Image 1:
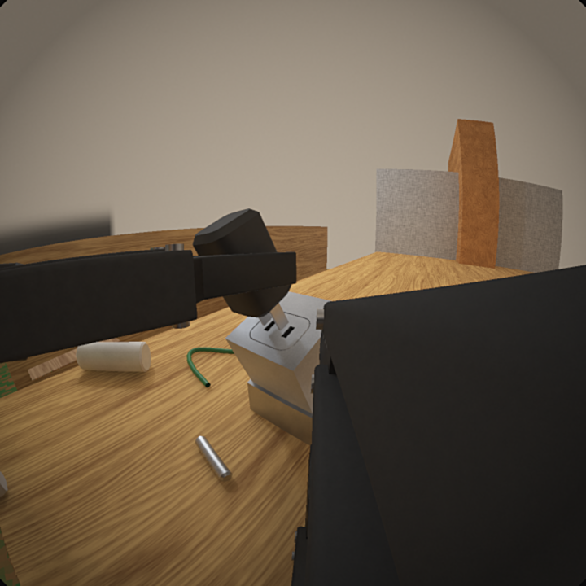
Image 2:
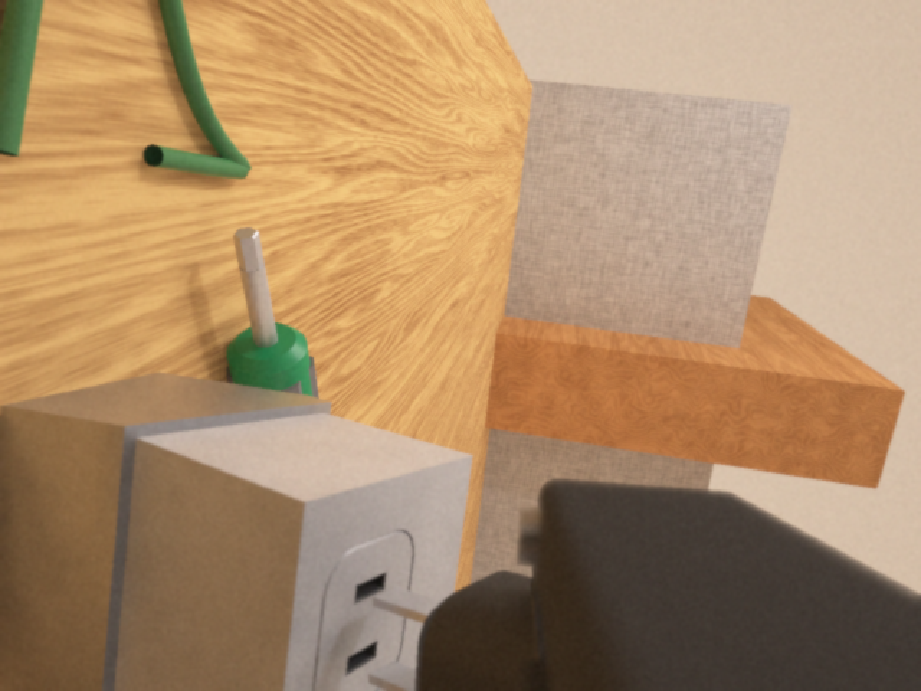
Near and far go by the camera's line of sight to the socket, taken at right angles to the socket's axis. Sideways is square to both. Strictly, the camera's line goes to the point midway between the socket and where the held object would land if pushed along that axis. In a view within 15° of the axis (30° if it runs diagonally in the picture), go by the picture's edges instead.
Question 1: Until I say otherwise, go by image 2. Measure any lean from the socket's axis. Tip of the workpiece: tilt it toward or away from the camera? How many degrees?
Toward, 5°
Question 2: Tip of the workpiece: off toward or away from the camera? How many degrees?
Away, 5°
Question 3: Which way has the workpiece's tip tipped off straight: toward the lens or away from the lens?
Away from the lens, by 5°.
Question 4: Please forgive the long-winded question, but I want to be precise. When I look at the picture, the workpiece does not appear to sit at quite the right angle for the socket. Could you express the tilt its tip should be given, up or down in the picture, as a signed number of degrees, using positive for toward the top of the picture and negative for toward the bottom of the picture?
+4°
